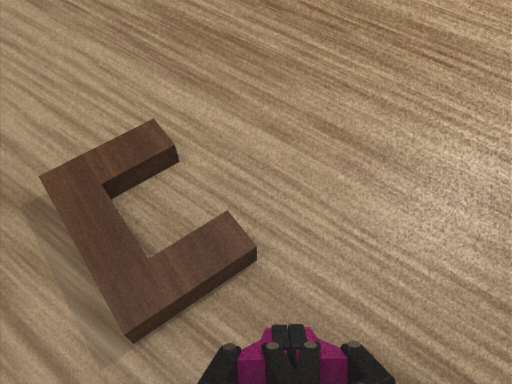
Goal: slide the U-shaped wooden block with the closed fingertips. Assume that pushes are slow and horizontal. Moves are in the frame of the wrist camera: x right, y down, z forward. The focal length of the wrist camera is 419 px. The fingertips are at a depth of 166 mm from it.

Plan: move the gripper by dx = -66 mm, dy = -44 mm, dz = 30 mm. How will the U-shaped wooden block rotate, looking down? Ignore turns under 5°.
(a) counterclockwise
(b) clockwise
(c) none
c
